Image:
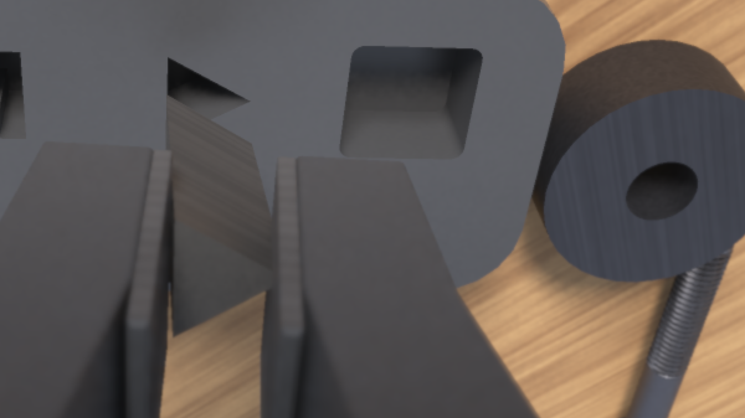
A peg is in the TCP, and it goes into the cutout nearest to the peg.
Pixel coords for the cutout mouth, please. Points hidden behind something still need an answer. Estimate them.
[194, 100]
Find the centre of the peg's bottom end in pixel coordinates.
[194, 142]
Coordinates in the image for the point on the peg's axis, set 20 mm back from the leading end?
[204, 221]
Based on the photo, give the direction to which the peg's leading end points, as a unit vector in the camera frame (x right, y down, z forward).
[-0.10, -0.39, 0.92]
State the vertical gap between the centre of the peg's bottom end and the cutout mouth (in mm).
12
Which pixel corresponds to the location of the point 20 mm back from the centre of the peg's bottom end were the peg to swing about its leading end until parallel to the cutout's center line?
[200, 269]
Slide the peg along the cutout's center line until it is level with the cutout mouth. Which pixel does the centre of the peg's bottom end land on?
[191, 83]
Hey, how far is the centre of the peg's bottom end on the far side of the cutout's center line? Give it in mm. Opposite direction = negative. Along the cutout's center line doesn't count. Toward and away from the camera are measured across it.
-2
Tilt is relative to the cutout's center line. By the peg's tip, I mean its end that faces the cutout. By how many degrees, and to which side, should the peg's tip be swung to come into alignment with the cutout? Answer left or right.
2 degrees, right
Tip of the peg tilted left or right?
Left
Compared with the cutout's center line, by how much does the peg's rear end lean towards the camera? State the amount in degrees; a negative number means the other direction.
14
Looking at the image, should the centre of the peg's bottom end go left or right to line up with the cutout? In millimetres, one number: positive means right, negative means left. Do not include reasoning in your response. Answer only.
0
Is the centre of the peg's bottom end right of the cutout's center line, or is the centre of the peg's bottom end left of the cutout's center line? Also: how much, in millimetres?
0 mm
